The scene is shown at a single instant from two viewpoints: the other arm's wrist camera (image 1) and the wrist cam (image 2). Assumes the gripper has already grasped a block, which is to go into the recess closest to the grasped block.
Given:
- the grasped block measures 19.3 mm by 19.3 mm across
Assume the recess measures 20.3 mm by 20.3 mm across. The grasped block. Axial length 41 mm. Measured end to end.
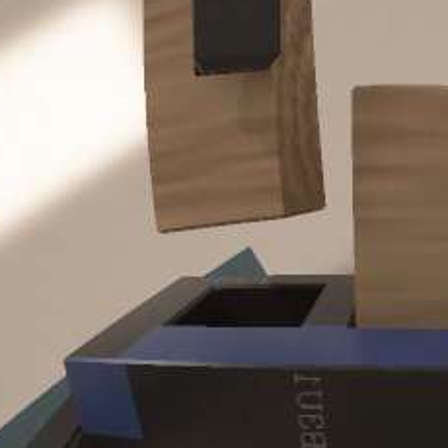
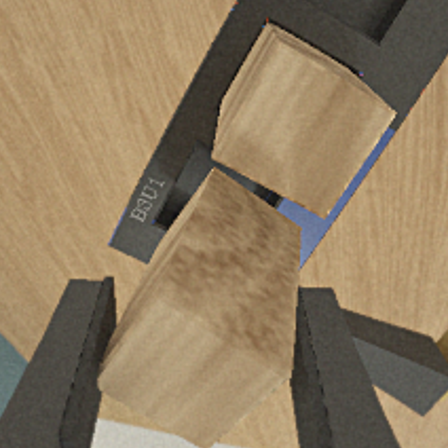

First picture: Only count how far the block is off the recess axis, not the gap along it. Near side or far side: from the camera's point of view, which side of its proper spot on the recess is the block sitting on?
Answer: Near side
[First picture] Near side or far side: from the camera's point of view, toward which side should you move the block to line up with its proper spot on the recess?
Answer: Far side
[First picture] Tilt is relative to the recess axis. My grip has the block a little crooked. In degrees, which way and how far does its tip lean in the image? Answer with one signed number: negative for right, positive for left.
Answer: -3°
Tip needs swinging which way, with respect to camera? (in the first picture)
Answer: Away from the camera.
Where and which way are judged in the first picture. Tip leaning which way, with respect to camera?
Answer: Toward the camera.
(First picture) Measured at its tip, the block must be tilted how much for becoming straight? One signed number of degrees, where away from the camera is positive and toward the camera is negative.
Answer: +6°
